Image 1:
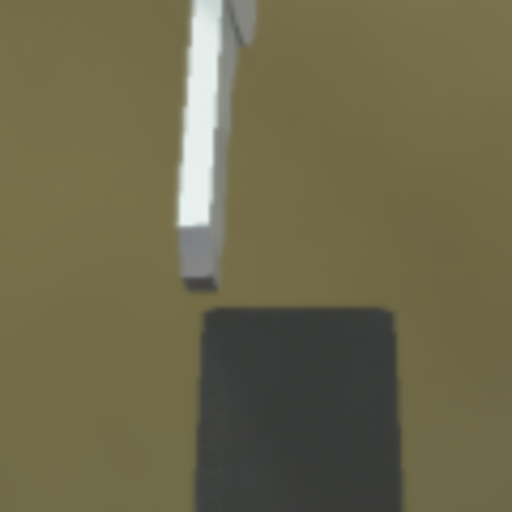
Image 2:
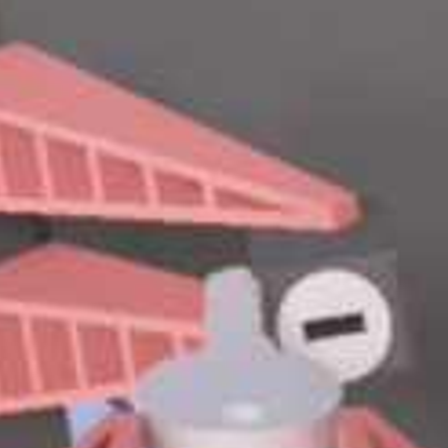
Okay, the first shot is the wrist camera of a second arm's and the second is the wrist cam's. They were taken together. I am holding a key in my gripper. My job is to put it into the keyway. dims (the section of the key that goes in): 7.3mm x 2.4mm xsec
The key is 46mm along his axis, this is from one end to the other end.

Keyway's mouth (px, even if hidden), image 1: (300, 358)
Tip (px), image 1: (200, 284)
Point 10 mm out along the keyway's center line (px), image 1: (300, 253)
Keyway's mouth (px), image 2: (334, 326)
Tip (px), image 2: (239, 278)
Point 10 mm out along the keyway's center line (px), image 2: (340, 357)
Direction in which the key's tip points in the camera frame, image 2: [0.03, -0.03, 1.00]
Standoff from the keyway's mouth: 0.6 mm
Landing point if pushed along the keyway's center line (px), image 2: (239, 276)
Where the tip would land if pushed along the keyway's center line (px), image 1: (200, 290)
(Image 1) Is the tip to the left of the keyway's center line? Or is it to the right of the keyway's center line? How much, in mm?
Left, 8.0 mm
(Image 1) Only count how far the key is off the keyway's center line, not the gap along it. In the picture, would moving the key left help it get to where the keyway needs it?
No
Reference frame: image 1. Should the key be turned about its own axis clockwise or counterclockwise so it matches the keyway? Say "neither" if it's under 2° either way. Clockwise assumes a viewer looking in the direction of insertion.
Counterclockwise
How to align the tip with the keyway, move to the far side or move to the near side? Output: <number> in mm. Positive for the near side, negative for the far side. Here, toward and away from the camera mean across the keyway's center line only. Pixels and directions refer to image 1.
-9.9
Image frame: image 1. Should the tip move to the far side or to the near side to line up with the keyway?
Far side
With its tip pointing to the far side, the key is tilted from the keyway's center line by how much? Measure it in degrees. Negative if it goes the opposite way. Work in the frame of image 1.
0
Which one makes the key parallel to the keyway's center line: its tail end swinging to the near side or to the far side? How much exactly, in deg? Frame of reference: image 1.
0°
